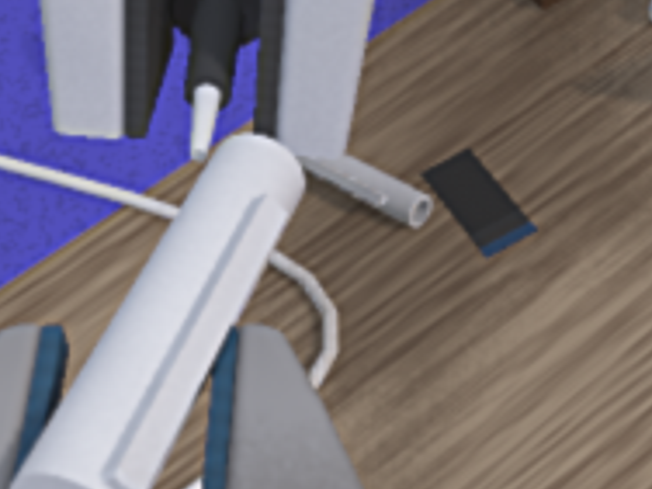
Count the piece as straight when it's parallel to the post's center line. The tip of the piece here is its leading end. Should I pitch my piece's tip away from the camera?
No.
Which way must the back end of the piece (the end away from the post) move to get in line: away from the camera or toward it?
Away from the camera
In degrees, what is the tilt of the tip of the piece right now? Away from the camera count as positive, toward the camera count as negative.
+4°
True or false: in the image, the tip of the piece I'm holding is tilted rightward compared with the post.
True
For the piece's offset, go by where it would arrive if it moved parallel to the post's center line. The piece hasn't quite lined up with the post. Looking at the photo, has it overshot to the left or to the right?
It has overshot to the right.
